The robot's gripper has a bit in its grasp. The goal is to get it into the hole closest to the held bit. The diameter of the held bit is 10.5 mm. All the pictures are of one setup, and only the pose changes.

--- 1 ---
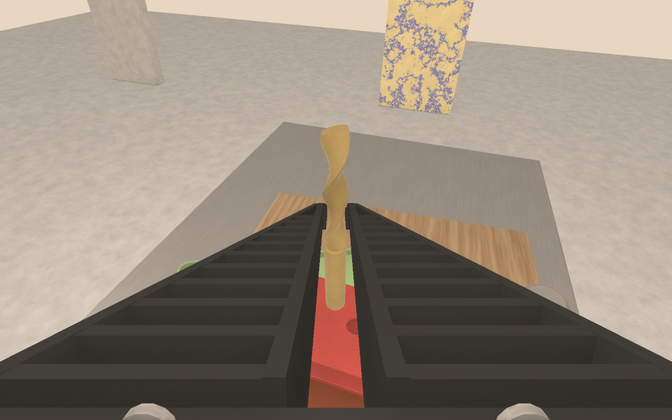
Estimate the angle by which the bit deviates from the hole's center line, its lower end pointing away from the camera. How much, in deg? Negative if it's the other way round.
8.8

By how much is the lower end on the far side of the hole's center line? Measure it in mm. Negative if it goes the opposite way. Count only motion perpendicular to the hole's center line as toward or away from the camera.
-4.1

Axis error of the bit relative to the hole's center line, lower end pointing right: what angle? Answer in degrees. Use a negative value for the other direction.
0.8

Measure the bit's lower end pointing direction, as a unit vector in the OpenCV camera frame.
[0.00, 0.70, 0.71]

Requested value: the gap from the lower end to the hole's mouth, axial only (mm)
23.6

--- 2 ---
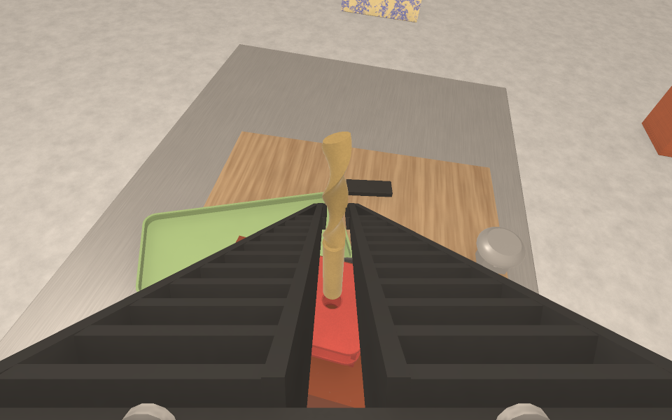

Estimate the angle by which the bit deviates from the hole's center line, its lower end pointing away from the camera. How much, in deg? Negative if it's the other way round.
2.0

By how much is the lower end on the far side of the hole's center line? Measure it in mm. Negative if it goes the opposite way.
-7.6

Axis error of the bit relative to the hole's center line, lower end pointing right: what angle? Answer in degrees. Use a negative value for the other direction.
2.2

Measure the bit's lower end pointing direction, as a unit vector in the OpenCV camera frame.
[-0.02, 0.63, 0.78]

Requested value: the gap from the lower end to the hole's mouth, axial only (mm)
23.6

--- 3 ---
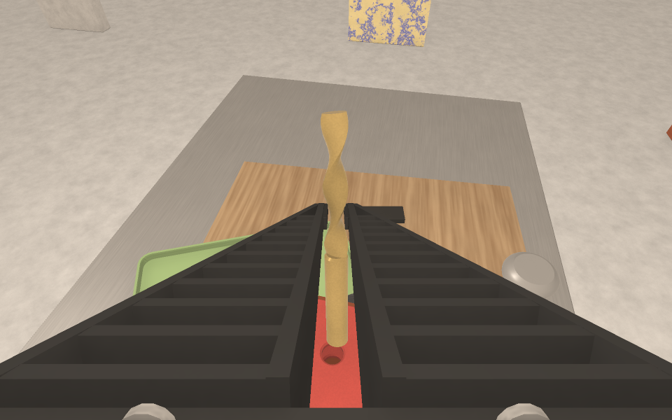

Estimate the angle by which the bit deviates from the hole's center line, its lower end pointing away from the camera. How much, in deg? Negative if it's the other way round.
-20.3

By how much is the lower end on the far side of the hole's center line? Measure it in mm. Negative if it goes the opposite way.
0.4

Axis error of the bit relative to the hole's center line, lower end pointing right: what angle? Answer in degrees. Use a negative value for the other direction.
0.5

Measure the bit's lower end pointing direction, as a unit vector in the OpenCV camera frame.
[0.01, 0.91, 0.42]

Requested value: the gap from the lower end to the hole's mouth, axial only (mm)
12.5

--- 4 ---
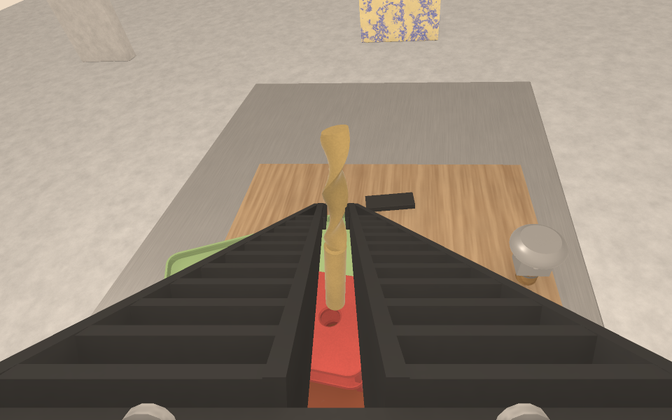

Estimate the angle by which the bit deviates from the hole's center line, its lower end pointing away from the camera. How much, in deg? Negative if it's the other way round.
1.9

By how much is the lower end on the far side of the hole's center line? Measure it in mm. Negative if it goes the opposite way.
1.7

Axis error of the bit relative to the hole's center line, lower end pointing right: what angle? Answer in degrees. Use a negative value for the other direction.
-6.1

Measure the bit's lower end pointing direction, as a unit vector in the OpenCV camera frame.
[0.00, 0.70, 0.71]

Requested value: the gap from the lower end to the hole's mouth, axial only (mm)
9.4

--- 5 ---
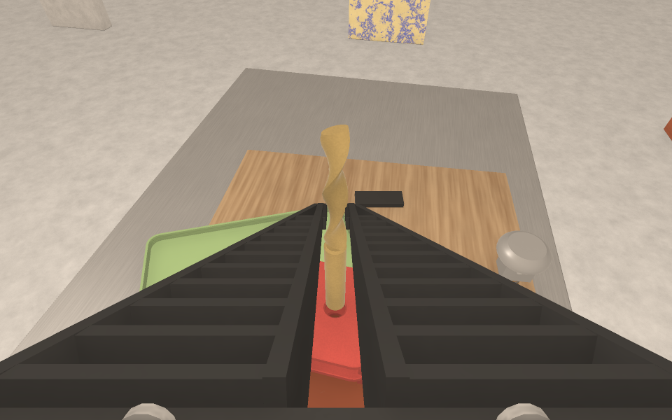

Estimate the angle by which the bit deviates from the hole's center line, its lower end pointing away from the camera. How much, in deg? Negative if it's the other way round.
0.0

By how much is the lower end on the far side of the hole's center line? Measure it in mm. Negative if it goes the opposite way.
0.0

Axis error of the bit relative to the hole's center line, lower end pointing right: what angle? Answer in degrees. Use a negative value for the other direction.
0.0

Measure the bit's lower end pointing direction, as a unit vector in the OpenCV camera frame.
[0.00, 0.70, 0.71]

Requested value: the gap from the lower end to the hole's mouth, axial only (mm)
4.6

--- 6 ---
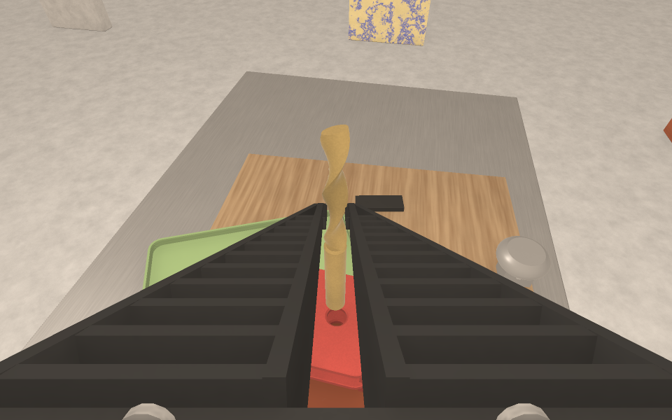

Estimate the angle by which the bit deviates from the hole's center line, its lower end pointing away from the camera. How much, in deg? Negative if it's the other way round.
0.0

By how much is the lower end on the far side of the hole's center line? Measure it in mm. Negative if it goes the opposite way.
1.9

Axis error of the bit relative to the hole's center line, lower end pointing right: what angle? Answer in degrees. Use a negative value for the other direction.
0.0

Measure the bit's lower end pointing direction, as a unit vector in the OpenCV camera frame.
[0.00, 0.70, 0.71]

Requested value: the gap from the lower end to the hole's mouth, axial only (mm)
10.5

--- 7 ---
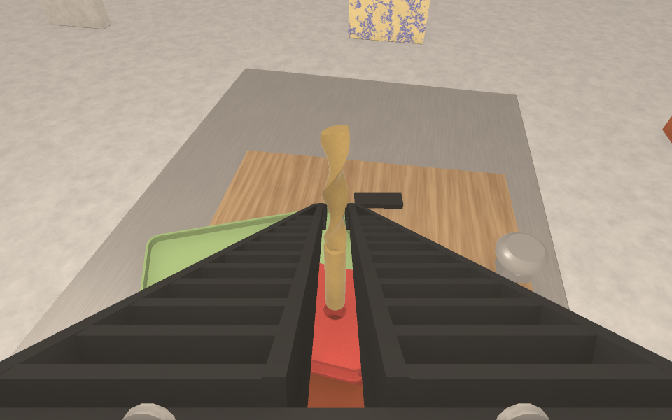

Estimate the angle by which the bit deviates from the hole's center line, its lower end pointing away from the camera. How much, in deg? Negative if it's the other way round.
-0.1

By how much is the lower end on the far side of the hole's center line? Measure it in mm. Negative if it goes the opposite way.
-0.2

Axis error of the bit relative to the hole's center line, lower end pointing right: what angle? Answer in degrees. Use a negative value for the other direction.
0.2

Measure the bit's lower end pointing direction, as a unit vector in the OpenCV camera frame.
[0.00, 0.70, 0.71]

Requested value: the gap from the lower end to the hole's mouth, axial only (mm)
7.2

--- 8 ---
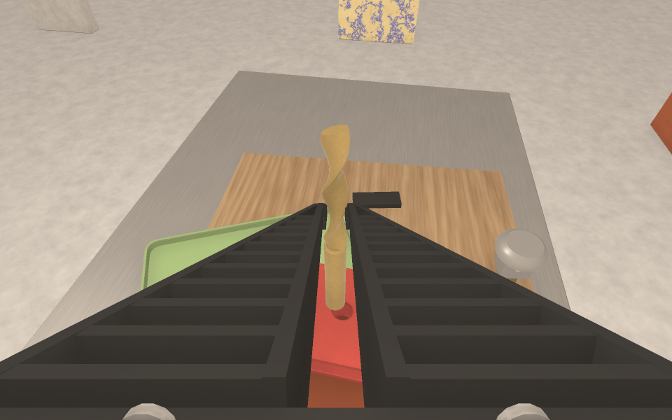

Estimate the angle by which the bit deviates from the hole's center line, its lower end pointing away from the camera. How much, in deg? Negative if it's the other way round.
0.0

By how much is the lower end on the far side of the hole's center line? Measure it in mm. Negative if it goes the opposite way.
-0.1

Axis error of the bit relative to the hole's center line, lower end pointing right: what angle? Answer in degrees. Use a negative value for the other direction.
0.0

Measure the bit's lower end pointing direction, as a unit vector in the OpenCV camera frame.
[0.00, 0.70, 0.71]

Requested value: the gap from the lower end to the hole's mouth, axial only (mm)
7.5
